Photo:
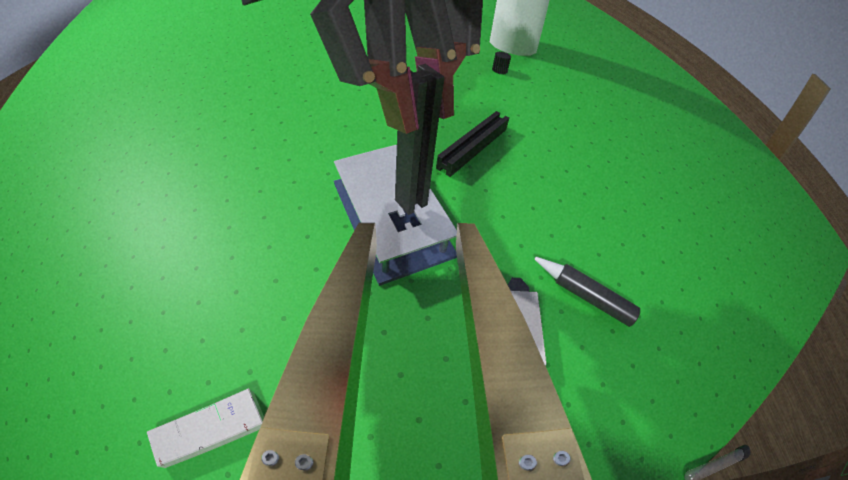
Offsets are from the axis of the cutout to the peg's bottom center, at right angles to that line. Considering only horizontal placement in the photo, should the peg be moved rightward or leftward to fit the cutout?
It should be moved leftward.
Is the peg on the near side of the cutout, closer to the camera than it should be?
No
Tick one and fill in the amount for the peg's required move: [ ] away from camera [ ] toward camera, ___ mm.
Toward camera, 4.7 mm
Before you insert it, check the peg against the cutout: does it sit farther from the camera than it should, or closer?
Farther
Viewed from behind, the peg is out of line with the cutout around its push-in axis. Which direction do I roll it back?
Clockwise
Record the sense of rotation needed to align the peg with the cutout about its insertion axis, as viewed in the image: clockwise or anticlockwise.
clockwise
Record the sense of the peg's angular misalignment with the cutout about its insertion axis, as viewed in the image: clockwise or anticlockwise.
anticlockwise
